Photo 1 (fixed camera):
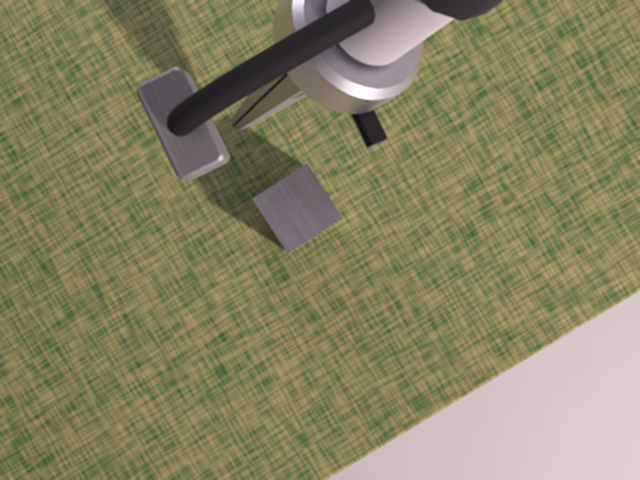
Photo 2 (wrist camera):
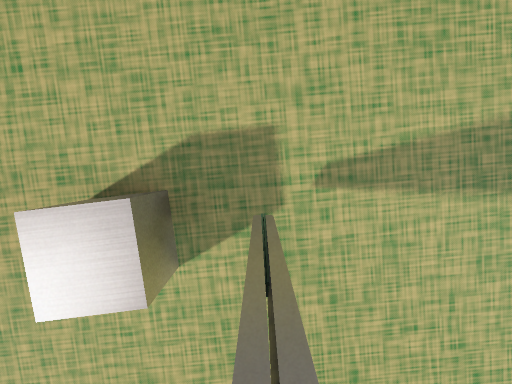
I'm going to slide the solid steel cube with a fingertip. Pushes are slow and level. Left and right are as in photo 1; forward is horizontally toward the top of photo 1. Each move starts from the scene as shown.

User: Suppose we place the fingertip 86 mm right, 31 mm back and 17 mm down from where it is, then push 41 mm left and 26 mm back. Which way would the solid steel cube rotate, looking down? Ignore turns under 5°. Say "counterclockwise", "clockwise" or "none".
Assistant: clockwise

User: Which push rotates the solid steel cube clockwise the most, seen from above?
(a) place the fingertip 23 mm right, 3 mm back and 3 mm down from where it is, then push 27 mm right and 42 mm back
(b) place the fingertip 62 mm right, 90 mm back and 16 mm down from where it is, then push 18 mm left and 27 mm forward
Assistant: (a)

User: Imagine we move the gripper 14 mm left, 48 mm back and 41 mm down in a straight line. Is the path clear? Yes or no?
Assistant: No

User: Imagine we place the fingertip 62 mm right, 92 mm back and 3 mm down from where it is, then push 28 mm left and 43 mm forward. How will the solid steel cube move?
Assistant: It slides along with almost no turn.

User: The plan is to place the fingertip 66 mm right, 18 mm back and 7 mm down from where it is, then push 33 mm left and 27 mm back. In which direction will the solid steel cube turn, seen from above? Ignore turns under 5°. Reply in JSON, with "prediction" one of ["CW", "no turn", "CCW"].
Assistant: {"prediction": "CCW"}

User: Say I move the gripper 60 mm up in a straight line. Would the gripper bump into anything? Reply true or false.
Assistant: false

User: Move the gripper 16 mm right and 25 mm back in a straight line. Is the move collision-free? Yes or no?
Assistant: Yes

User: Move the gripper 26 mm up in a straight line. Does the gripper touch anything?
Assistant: No

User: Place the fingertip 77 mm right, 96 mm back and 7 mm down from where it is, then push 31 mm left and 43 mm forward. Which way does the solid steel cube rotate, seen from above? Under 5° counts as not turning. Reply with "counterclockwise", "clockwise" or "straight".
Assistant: counterclockwise

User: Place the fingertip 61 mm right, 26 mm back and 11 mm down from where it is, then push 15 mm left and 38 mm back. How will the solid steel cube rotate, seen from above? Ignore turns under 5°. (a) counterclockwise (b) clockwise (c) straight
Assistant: b
